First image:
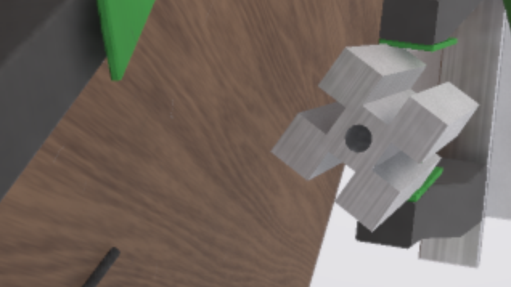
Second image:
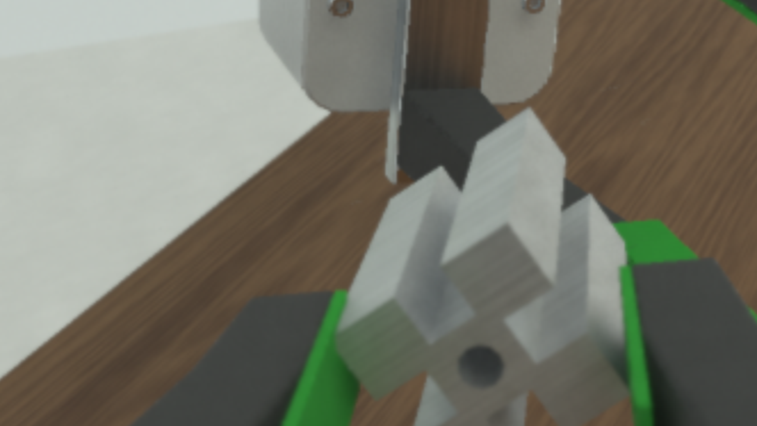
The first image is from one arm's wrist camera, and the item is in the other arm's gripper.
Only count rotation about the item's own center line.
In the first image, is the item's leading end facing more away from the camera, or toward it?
toward
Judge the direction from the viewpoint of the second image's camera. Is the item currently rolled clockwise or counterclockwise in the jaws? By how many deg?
29° counterclockwise
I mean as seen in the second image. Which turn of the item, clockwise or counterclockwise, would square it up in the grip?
clockwise
